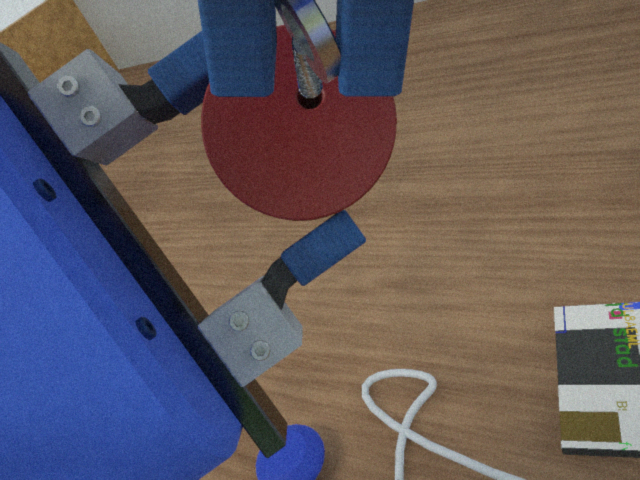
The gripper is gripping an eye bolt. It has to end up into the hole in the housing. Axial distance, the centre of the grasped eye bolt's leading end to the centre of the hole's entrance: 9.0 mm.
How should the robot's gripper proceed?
It's lined up and straight, so slide it straight in.
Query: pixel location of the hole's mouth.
[309, 95]
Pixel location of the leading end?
[310, 86]
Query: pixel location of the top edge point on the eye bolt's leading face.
[310, 73]
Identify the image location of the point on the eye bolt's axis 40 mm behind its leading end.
[305, 7]
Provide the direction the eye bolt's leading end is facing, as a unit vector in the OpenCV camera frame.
[0.02, -0.02, 1.00]
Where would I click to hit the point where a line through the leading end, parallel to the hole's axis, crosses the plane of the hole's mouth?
[310, 96]
